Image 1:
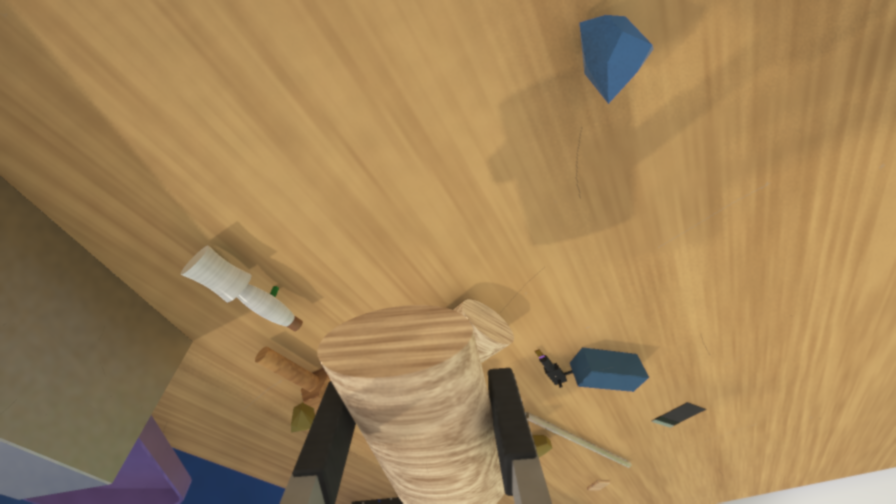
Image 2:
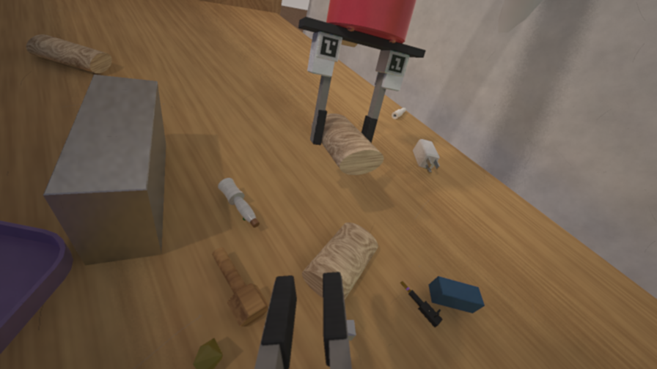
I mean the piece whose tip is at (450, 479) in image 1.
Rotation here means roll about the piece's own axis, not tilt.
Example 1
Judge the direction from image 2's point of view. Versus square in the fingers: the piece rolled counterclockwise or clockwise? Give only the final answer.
counterclockwise
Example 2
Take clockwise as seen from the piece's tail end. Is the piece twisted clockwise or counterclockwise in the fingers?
clockwise
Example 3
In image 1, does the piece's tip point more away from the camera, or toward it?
away
